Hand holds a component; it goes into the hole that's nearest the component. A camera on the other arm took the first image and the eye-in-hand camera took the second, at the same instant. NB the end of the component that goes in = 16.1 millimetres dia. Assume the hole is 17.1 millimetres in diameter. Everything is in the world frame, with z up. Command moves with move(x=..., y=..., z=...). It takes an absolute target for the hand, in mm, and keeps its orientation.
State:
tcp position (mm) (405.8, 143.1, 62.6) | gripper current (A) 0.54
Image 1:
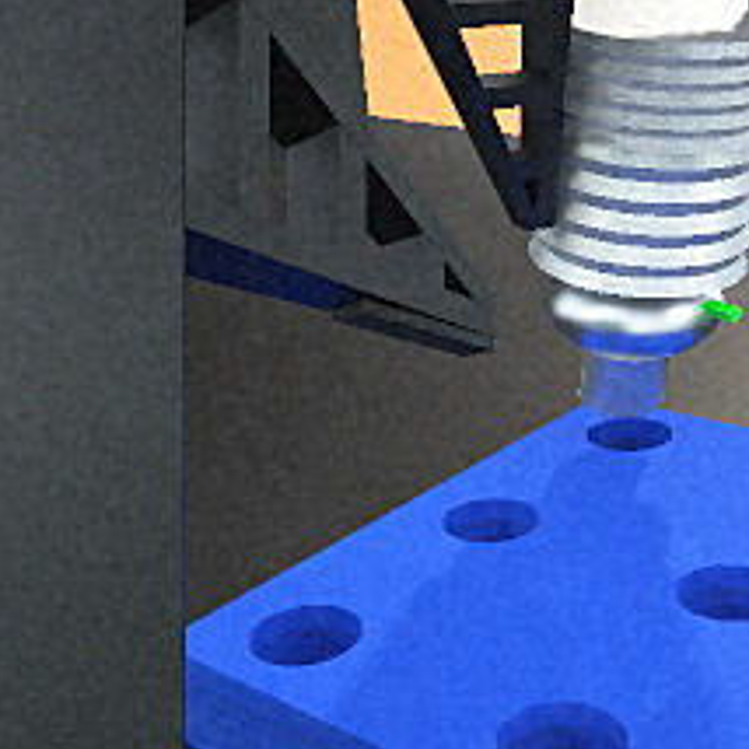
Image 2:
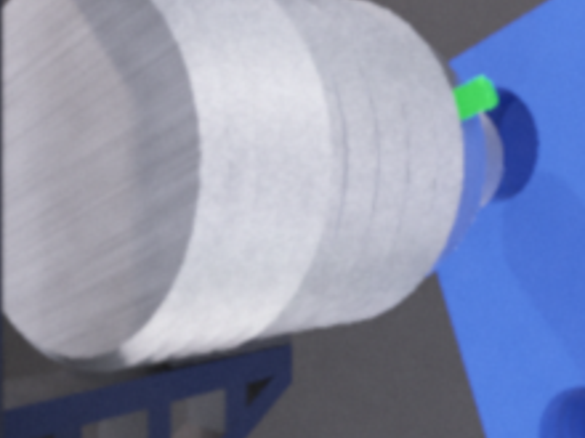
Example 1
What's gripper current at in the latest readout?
0.54 A

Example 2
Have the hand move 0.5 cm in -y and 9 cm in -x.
move(x=315.8, y=138.1, z=62.6)
